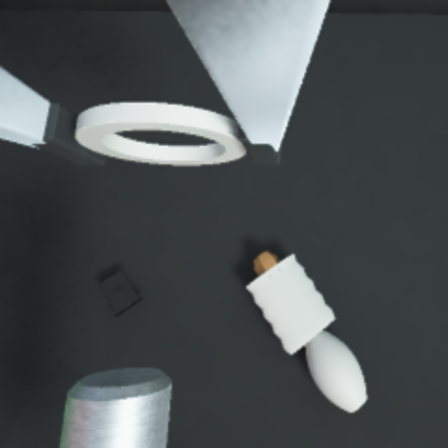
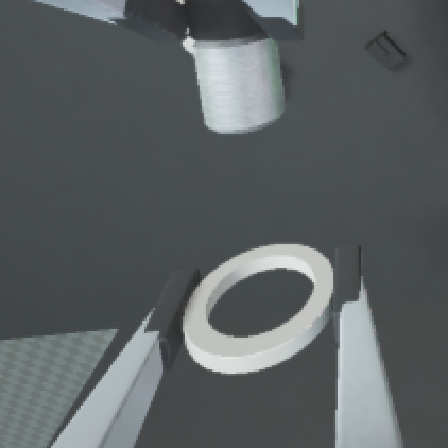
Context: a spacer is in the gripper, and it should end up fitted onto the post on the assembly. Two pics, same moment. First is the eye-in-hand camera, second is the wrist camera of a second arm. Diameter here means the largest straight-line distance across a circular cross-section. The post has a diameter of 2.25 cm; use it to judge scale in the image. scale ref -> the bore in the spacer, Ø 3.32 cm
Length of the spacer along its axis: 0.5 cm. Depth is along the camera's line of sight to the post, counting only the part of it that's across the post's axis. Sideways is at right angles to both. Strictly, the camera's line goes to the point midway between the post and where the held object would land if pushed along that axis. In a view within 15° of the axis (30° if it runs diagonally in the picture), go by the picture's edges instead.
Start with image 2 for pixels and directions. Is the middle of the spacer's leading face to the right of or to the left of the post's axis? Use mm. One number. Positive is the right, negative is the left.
-3
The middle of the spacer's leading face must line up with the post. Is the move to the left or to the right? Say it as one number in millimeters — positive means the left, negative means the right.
-3
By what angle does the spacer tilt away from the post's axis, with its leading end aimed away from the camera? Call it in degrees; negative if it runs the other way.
0
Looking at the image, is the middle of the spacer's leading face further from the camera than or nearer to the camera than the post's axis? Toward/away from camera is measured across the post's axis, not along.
Further
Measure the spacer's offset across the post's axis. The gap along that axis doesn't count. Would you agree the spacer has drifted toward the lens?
No
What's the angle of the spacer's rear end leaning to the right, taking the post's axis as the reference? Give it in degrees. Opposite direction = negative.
0
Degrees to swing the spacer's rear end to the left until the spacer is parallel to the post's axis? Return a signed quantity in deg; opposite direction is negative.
0
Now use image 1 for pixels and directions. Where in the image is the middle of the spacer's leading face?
(166, 147)
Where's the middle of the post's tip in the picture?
(123, 376)
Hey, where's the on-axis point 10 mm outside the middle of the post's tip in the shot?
(128, 330)
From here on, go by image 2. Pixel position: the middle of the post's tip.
(247, 120)
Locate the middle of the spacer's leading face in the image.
(261, 292)
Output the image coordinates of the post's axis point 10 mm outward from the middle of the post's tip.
(251, 152)
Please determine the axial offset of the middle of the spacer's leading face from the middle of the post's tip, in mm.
57
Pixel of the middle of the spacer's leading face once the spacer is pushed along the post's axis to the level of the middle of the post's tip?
(235, 118)
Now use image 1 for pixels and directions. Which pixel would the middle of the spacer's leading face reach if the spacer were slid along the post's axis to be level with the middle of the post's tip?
(142, 374)
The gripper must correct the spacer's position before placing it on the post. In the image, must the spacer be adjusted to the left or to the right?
To the left
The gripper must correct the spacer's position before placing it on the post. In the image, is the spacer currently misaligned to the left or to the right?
To the right
